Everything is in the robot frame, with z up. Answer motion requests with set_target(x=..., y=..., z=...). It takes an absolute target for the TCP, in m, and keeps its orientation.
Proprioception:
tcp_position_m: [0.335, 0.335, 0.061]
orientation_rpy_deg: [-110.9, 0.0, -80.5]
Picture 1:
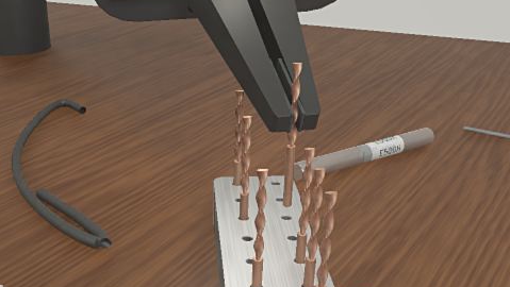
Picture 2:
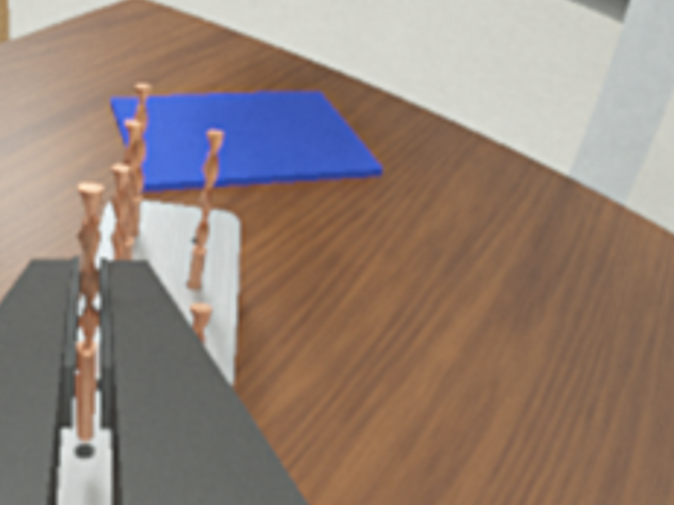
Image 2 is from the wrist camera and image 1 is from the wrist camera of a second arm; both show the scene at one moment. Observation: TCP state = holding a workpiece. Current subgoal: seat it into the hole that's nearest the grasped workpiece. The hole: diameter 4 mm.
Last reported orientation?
[-110.9, 0.0, -80.5]
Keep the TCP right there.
set_target(x=0.335, y=0.335, z=0.061)
